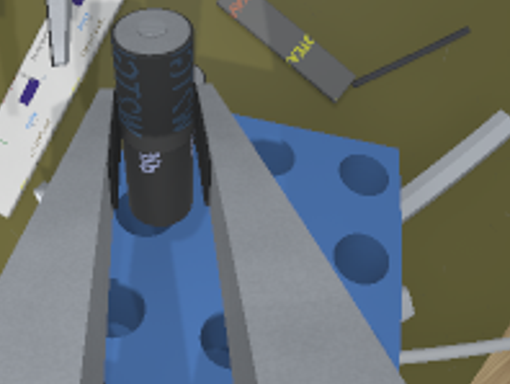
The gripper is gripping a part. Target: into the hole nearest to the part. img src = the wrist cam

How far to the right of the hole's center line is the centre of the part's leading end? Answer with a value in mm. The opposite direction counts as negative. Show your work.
Leading end at (160, 201), hole at (145, 211)
Gap along the axis ≈ 21.2 mm
Pushed straight in, it lands at (156, 235)
Its miss has a component of 13.7 px to the right
Scale that way ≈ 2.76 px/mm
Offset = 13.7 / 2.76 = 5.0 mm
Answer: 5.0
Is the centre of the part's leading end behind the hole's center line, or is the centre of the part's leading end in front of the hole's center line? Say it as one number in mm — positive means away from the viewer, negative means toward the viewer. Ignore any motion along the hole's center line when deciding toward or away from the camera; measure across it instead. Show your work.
Leading end at (160, 201), hole at (145, 211)
Gap along the axis ≈ 21.2 mm
Pushed straight in, it lands at (156, 235)
Its miss has a component of 22.6 px toward the viewer
Scale that way ≈ 2.26 px/mm
Offset = 22.6 / 2.26 = 10.0 mm
Answer: -10.0
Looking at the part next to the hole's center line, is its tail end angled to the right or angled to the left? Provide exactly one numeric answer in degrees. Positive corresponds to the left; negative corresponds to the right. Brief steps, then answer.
Leading end at (160, 201)
50 mm back along its center line: (155, 89)
If it were straight, that would be at (175, 93)
The difference has a component of 20.3 px to the left
At about 3.7 px/mm, that's 20.3 / 3.7 = 5.5 mm
Its tail end leans asin(5.5 / 50) = 6° that way, so its leading end points to the right
Answer: 6
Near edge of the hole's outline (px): (141, 236)
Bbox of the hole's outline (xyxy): [114, 187, 175, 236]
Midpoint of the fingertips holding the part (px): (156, 105)
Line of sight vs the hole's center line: 35°
